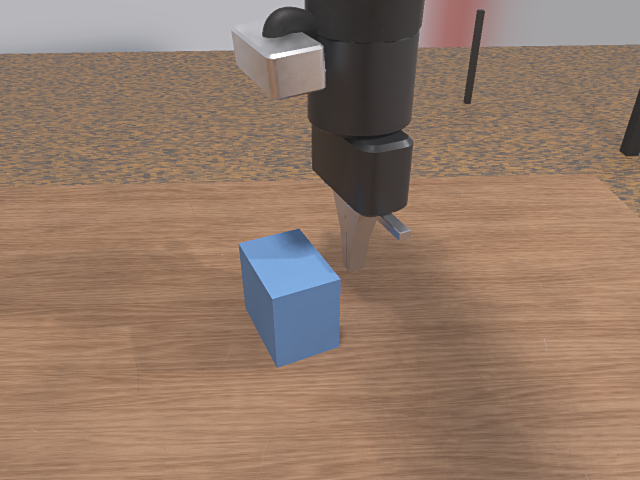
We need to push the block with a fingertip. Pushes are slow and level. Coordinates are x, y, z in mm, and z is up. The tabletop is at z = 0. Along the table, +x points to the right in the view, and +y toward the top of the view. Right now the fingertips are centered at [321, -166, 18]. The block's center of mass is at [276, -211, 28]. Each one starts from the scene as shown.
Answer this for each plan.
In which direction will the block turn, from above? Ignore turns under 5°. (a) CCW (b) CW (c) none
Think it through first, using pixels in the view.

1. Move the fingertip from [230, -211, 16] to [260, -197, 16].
Center of mass: [288, 295]
Path: [221, 309] to [267, 296]
Looking along the push, its line passes 19 mm left of the center of mass.
Pushing on the left turns it clockwise.
Answer: b

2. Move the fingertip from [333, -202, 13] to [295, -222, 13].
Center of mass: [288, 295]
Path: [372, 303] to [317, 322]
Looking along the push, its line passes 18 mm left of the center of mass.
Pushing on the left turns it clockwise.
Answer: b
